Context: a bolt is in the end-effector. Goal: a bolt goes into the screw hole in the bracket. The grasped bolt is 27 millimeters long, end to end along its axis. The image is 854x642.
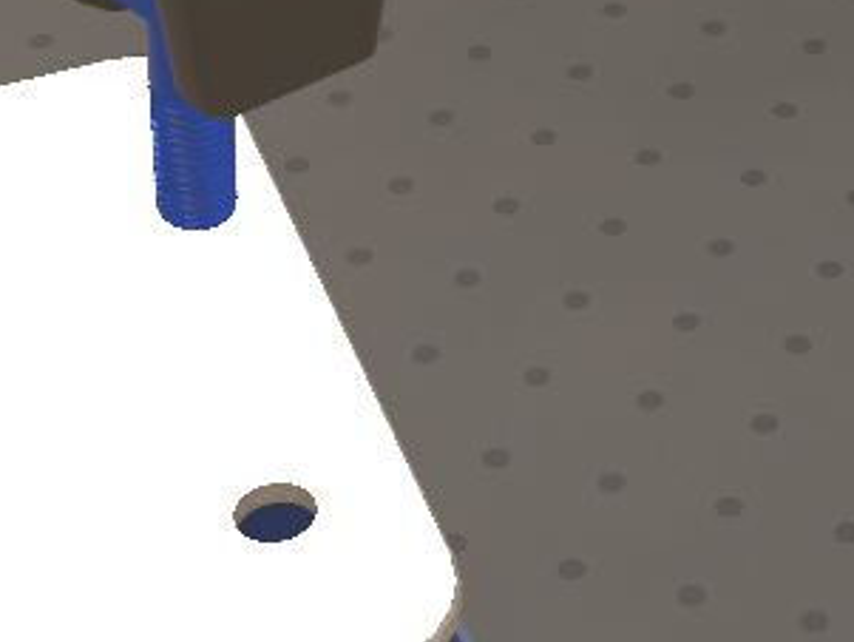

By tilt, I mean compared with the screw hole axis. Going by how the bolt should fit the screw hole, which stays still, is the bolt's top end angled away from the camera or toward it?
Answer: The top end is angled 7 degrees toward the camera.
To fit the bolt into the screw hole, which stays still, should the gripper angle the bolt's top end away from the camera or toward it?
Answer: Angle the top end 7 degrees away from the camera.
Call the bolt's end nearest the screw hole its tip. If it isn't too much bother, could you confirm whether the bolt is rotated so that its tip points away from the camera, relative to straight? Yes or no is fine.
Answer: Yes
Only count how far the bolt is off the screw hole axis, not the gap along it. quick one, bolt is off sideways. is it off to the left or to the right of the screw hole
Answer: to the left
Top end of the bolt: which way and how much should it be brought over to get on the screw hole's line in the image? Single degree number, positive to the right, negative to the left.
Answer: -4°
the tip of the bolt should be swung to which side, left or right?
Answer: right
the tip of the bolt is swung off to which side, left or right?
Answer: left
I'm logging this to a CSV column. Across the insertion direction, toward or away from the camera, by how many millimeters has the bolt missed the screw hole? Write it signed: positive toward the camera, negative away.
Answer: -1
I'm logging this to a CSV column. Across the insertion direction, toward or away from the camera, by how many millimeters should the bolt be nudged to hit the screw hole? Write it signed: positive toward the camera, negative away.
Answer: 1
